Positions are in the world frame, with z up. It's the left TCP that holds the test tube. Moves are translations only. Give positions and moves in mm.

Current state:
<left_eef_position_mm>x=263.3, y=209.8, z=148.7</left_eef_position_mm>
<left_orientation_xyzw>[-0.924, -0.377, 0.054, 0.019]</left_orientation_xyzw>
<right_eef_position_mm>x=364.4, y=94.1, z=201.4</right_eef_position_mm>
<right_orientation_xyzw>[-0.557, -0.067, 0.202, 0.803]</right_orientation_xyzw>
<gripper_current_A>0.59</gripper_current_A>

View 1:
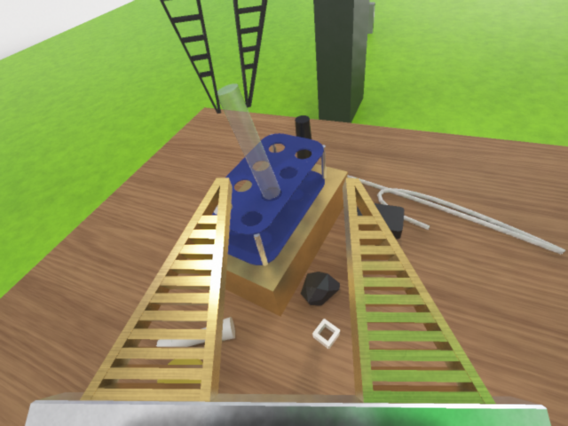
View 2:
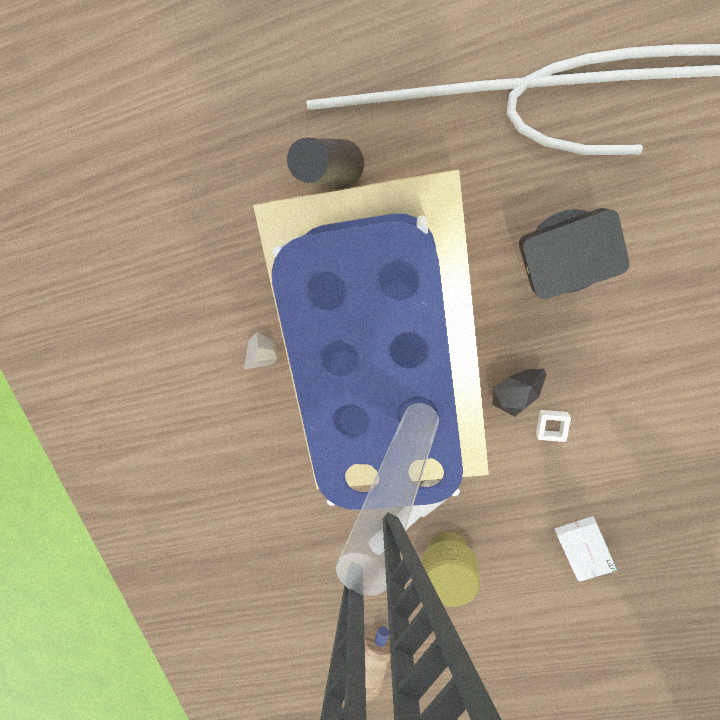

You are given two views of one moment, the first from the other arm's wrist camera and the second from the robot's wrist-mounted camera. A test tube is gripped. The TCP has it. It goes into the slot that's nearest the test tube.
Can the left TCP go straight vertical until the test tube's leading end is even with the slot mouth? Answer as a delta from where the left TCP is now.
x=0.0, y=0.0, z=-1.5
